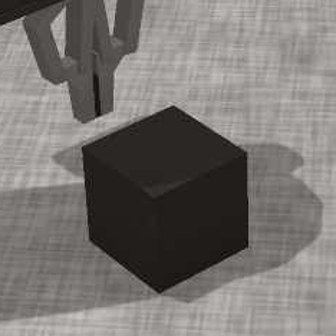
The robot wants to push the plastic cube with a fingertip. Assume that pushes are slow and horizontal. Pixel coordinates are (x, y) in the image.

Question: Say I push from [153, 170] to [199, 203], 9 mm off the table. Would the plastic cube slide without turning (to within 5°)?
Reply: No
